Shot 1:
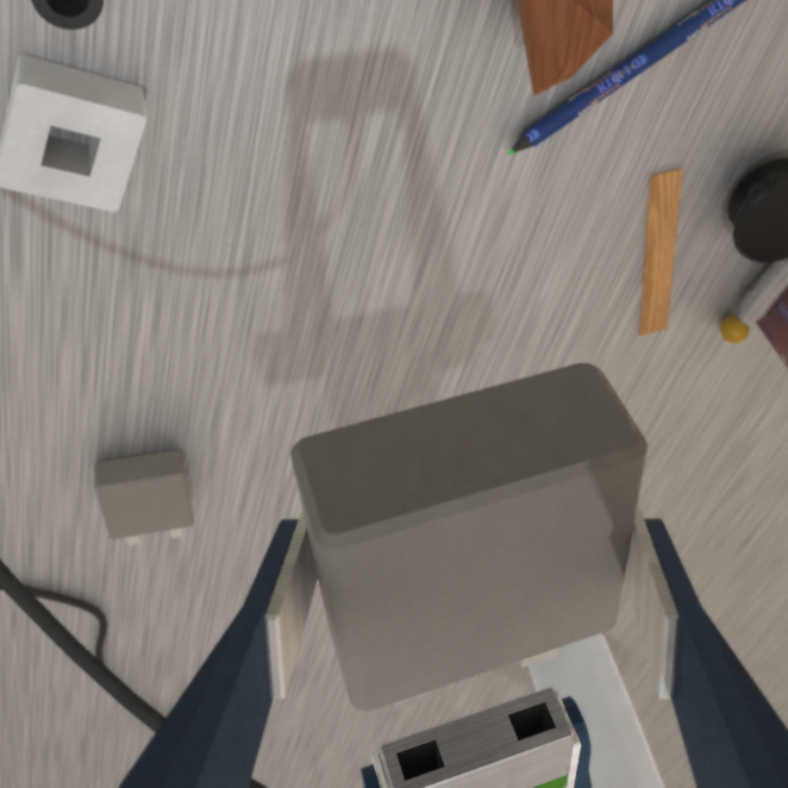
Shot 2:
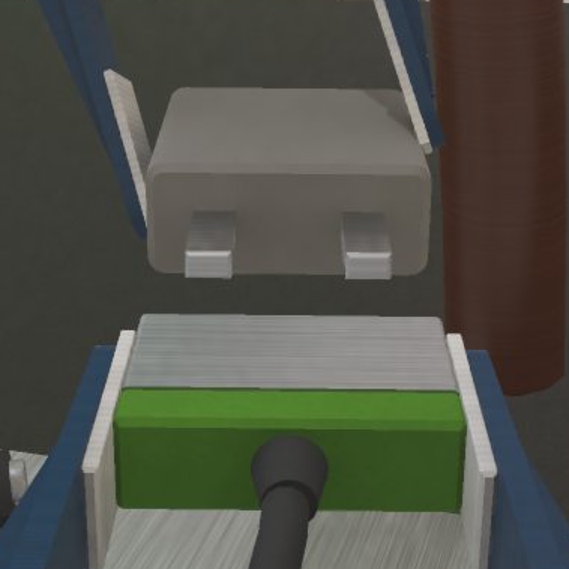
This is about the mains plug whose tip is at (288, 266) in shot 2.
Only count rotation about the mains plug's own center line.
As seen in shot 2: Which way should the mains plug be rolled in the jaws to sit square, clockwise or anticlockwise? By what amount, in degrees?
20° anticlockwise
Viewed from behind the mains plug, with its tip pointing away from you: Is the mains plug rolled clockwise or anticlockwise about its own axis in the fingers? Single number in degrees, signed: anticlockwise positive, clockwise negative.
20
